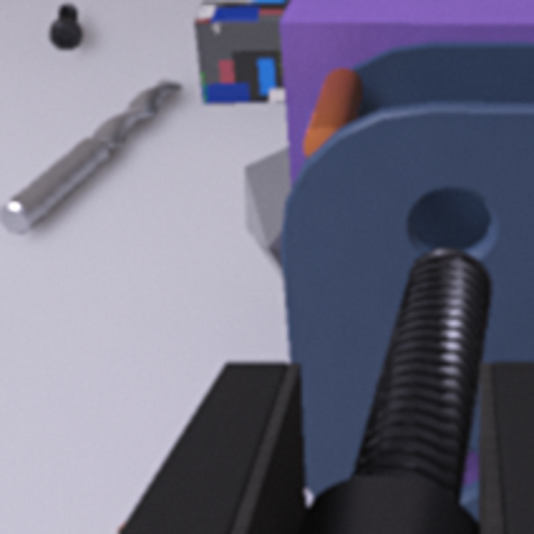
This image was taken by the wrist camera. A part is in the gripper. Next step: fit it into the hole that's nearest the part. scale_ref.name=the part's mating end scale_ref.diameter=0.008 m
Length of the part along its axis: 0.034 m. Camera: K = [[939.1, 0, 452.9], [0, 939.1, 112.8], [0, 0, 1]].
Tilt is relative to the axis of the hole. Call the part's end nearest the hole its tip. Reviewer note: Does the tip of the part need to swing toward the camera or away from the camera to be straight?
The tip needs to swing 4° away from the camera.

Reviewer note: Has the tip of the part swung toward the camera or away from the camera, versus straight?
The tip has swung 4° toward the camera.

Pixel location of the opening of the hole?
(452, 226)

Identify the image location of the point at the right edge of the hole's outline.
(491, 227)

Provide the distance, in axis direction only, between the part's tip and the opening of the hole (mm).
18.5 mm

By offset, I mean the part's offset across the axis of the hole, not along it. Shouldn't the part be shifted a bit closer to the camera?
No

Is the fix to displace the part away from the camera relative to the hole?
Yes

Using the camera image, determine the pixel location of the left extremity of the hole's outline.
(413, 226)

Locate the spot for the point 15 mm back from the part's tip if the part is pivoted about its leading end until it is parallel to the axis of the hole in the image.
(450, 394)

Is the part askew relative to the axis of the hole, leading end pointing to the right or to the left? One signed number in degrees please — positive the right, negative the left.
7

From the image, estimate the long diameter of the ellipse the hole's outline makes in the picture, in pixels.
78 px

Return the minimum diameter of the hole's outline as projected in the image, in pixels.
67 px

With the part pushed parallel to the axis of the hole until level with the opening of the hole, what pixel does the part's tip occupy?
(451, 184)

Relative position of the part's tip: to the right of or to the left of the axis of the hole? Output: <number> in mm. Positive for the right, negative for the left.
-0.2

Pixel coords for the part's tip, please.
(450, 281)

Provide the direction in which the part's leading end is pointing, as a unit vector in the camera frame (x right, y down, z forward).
[0.13, -0.46, 0.88]
